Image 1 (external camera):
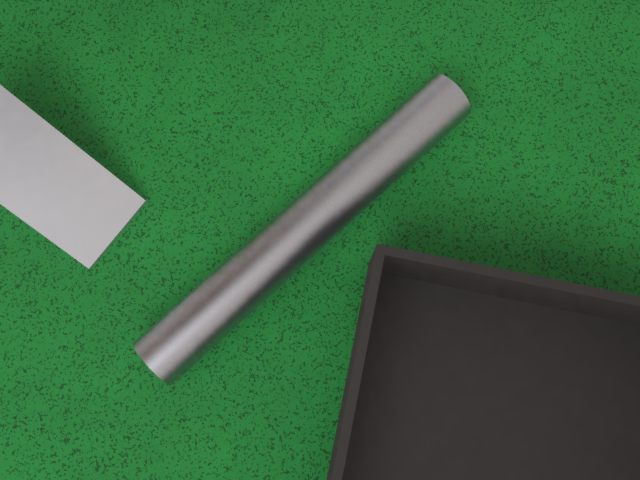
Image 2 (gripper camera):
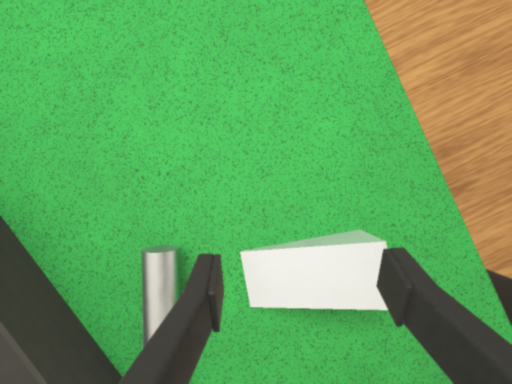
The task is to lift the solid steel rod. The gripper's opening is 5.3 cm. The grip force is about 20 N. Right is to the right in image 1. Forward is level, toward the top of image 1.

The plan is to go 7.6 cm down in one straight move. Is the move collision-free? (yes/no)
yes
